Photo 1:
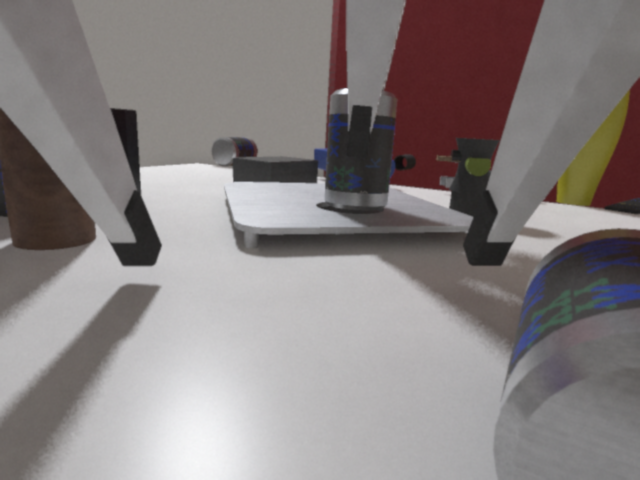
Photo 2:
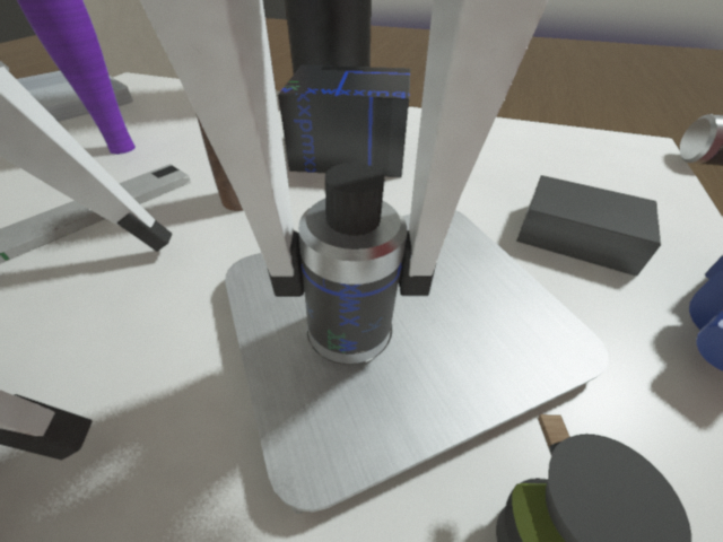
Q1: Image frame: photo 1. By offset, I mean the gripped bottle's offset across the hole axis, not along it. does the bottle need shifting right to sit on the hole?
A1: no

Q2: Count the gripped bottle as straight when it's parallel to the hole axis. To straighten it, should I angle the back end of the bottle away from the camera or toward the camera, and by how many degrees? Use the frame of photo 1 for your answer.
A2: Toward the camera, 2.4 degrees
